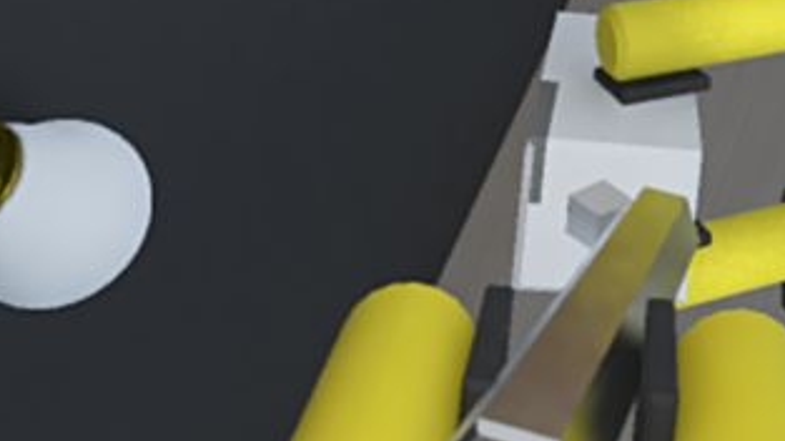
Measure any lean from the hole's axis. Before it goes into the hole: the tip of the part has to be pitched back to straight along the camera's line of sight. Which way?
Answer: Toward the lens
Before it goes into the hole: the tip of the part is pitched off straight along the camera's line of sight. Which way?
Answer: Away from the lens
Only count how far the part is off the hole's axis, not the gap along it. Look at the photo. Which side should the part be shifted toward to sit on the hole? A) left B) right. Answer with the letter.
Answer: A
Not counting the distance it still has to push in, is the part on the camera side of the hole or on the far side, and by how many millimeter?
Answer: On the camera side, 9.2 mm.
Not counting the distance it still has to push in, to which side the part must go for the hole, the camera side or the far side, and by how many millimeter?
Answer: To the far side, 9.2 mm.
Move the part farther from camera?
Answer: Yes
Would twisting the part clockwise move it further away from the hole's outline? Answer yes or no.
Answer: No
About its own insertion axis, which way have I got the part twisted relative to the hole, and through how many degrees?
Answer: Counterclockwise, through 23 degrees.
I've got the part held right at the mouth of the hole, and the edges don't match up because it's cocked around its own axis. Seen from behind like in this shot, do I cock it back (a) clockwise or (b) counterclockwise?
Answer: a
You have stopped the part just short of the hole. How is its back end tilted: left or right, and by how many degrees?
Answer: Left, 8°
